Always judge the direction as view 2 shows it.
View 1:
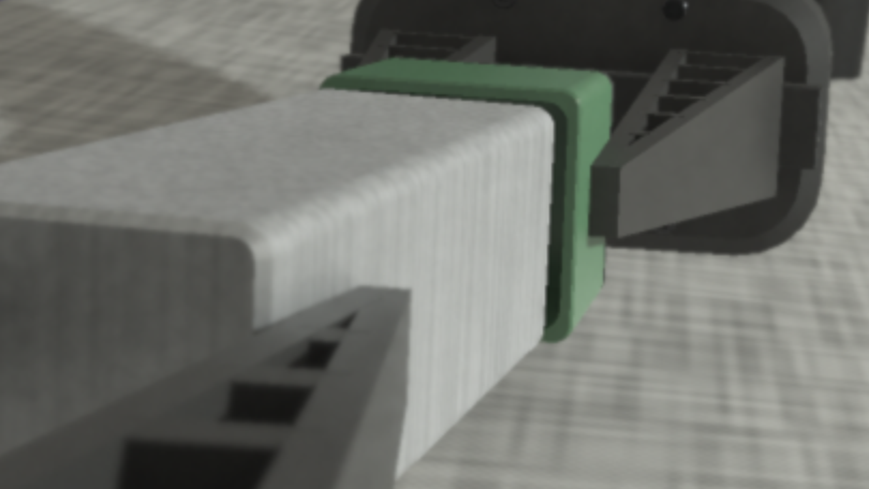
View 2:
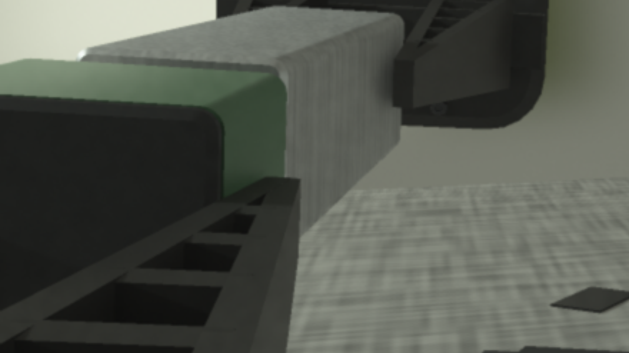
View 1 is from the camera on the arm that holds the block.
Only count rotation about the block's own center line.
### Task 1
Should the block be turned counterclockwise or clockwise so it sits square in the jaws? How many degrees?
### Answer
0°
